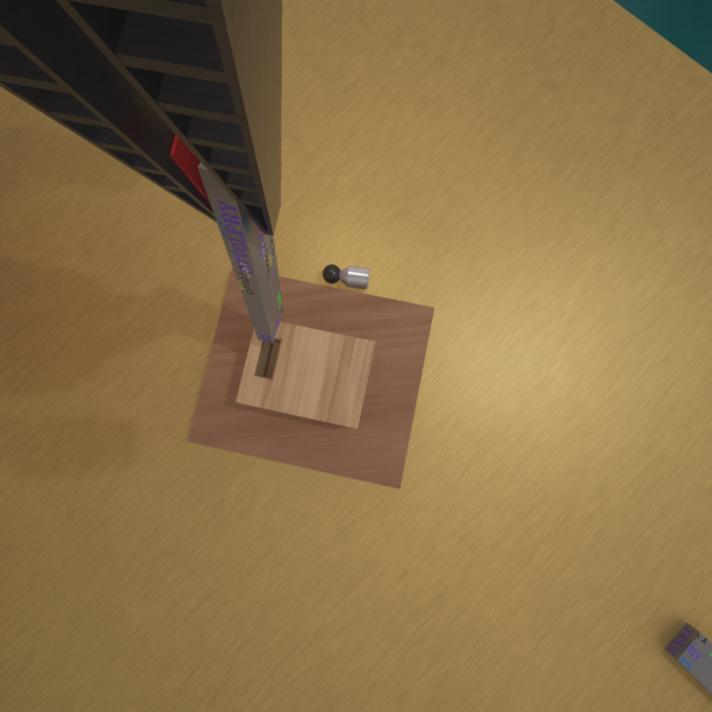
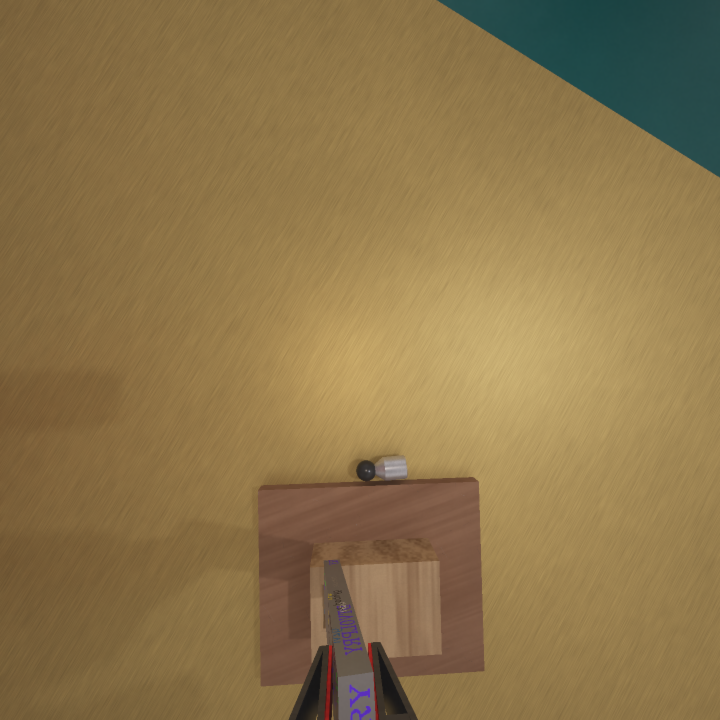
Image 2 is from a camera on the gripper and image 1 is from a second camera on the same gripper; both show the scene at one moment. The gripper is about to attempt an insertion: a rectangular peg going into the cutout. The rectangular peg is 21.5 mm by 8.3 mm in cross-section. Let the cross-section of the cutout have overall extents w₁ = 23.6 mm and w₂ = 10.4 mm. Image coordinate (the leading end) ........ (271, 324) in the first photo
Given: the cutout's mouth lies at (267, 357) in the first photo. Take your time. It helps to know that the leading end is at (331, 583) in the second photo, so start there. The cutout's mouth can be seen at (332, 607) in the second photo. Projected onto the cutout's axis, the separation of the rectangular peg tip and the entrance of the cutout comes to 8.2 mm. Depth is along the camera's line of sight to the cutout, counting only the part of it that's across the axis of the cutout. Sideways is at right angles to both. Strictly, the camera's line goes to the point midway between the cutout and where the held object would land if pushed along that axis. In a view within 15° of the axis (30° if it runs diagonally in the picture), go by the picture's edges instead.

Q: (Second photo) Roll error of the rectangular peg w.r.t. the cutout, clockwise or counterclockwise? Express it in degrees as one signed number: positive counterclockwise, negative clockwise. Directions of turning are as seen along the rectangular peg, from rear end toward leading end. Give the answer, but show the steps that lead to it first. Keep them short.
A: Across its leading end, its midline runs from (324, 584) to (339, 582)
Matched to the cutout, that would run from (324, 584) to (339, 582)
So it's rolled about 0°
Answer: 0

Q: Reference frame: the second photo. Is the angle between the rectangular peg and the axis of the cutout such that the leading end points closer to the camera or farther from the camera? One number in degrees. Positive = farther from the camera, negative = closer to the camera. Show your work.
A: If it were straight, the rectangular peg would be seen about 33° from end-on
It's seen about 16° from end-on
Its rear end leans 33 - 16 = 17° closer to the camera, so its leading end points farther from the camera
Answer: 17

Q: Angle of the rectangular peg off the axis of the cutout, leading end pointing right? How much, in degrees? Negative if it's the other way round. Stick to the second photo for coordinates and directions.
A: -4

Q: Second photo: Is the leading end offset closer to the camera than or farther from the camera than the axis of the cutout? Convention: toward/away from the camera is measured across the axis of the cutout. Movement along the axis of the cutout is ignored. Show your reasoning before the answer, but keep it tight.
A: The second photo: leading end at (331, 583), cutout at (332, 607)
The first photo: leading end at (271, 324), cutout at (267, 357)
Let g be the gap along the axis, d the offset away from the second photo's camera, and s the offset to the right in the second photo
s ≈ -0.8 mm
In the second photo it looks -10.1 mm out along the axis: 0.59 g + 0.81 d = -10.1
In the first photo it looks -18.5 mm across the axis (down is positive): 1.0 d - 0.02 s = -18.5
Solving: g = 8.3 mm, d = -18.5 mm
Answer: closer

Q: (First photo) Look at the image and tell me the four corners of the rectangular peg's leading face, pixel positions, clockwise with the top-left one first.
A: (269, 306), (283, 310), (273, 343), (258, 339)

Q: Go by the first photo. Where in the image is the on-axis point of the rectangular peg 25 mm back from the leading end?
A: (265, 301)

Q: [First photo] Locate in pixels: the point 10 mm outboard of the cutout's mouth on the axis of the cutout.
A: (261, 356)

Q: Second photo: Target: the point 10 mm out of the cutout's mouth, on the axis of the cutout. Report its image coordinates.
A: (331, 621)

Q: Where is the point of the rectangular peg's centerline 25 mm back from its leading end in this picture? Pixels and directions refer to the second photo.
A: (335, 601)

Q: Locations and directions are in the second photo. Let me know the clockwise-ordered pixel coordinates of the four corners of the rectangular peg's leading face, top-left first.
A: (323, 560), (339, 559), (340, 606), (324, 608)

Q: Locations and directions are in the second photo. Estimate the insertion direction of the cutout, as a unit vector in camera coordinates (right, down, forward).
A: [-0.05, 0.02, 1.00]

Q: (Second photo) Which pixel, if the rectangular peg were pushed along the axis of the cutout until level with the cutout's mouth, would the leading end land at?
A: (332, 573)

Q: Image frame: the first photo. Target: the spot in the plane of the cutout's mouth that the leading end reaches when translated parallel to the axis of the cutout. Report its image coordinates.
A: (275, 327)
